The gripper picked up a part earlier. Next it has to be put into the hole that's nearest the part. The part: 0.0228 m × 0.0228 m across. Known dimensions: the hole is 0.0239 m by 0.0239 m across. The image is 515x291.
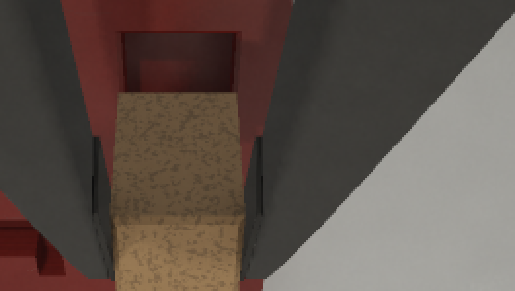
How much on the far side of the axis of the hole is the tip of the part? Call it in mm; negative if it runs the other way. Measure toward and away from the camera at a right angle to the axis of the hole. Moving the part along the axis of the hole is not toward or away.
0.0
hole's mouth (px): [178, 86]
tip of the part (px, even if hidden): [177, 138]
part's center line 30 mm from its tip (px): [177, 242]
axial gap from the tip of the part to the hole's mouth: 17.6 mm
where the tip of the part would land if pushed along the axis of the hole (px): [177, 86]
